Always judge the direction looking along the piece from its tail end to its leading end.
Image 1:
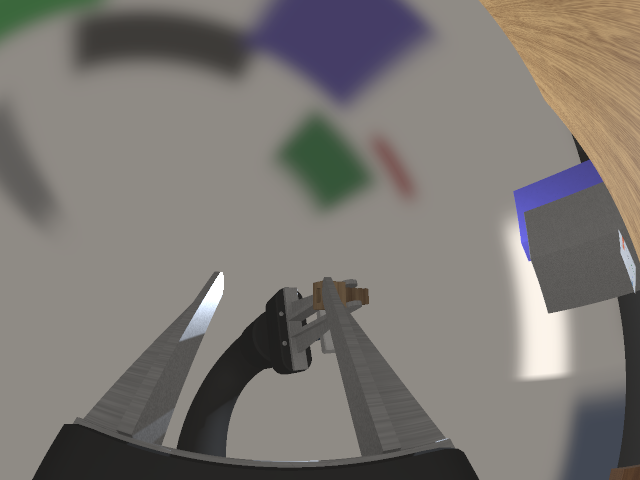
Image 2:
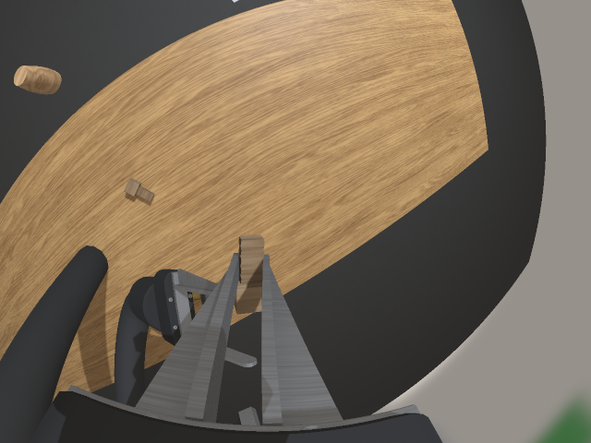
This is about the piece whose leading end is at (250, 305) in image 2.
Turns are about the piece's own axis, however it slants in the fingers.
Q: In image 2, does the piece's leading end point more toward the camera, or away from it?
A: Away
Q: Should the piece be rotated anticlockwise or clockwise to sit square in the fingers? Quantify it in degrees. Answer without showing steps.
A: Clockwise, 15 degrees
